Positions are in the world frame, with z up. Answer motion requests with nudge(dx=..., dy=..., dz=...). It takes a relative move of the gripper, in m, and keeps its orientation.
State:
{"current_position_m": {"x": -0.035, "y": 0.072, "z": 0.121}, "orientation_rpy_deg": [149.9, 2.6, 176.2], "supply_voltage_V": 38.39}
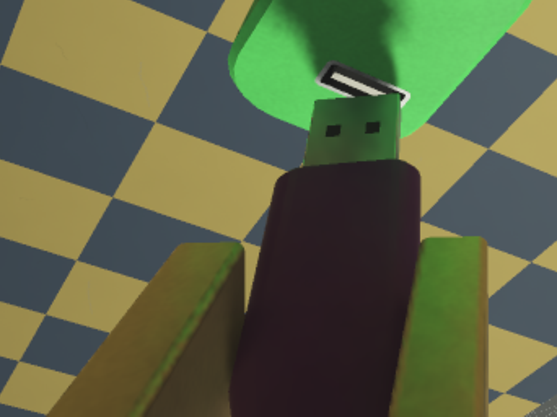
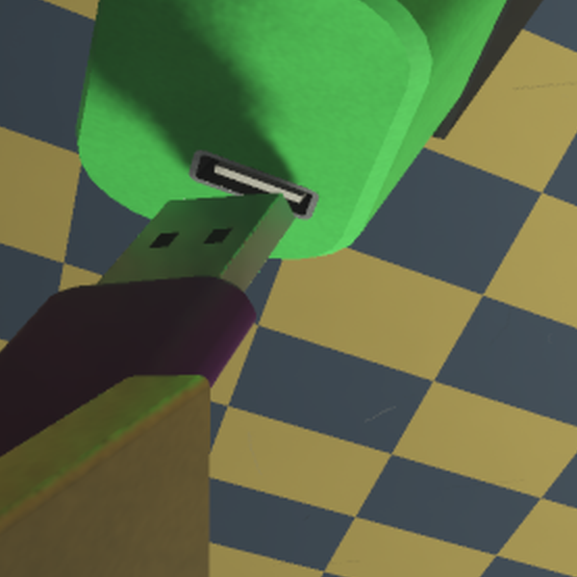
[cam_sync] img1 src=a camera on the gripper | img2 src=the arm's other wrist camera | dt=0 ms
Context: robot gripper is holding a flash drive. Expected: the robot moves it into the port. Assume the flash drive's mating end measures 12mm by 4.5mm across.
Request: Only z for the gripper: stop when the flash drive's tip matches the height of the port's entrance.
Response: nudge(dx=0.000, dy=0.000, dz=-0.003)
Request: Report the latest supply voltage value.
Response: 38.39 V
